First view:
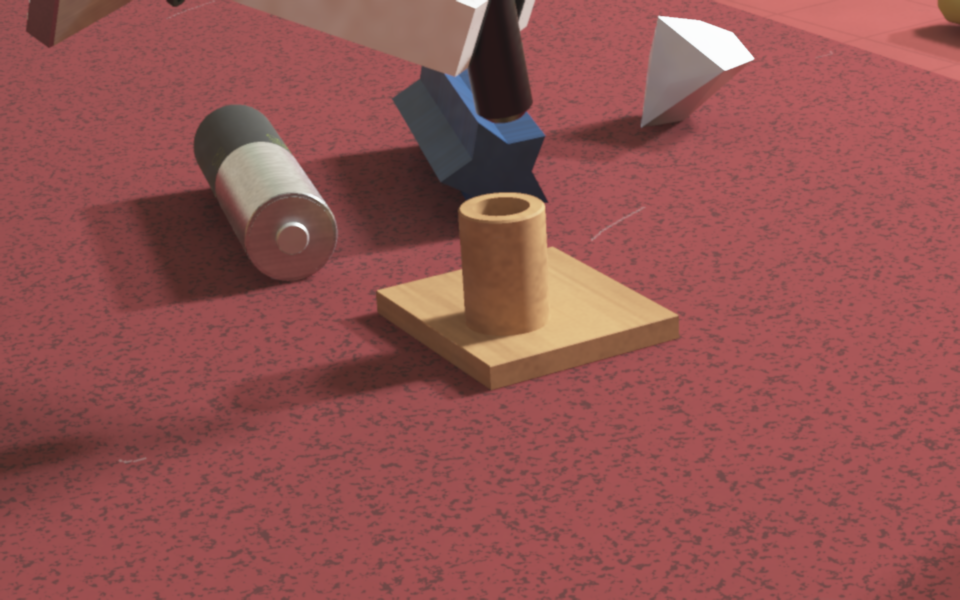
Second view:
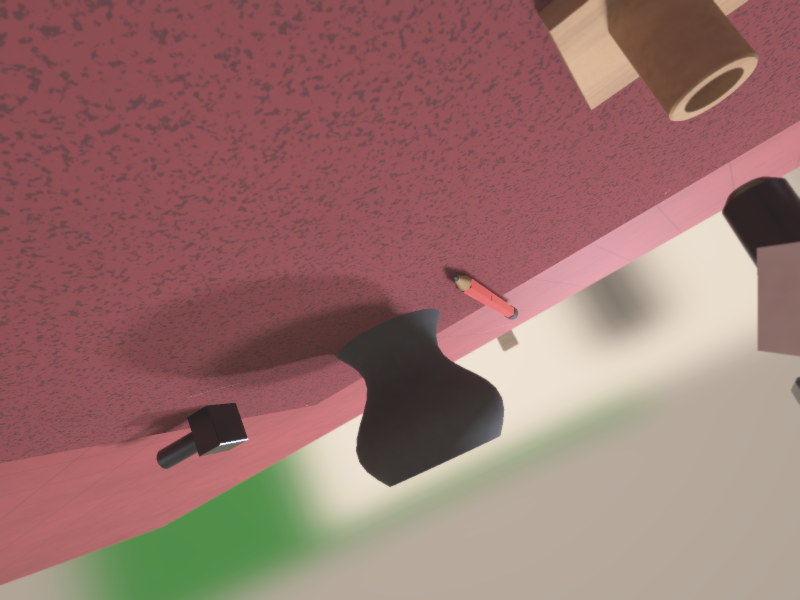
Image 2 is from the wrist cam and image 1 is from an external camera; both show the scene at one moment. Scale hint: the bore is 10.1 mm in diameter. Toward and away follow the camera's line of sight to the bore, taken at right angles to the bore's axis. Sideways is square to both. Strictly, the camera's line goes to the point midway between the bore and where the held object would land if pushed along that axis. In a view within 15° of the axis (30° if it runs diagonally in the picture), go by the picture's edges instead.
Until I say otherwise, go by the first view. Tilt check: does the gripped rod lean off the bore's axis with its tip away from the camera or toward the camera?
Away
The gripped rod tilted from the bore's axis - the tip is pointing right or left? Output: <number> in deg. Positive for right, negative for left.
7
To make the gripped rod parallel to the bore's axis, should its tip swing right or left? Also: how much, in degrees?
Left, 7°
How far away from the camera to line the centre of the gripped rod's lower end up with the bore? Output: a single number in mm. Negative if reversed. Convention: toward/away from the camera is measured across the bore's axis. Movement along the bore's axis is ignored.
4
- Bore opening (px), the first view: (501, 206)
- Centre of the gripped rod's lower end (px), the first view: (506, 115)
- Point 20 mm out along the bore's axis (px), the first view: (495, 96)
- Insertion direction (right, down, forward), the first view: [0.06, 0.93, 0.37]
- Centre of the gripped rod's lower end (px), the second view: (747, 189)
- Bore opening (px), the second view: (713, 90)
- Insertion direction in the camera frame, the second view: [-0.40, -0.87, 0.29]
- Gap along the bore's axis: 18 mm
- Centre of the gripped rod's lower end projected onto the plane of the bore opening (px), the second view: (687, 106)
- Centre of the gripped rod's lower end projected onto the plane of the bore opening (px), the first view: (511, 213)
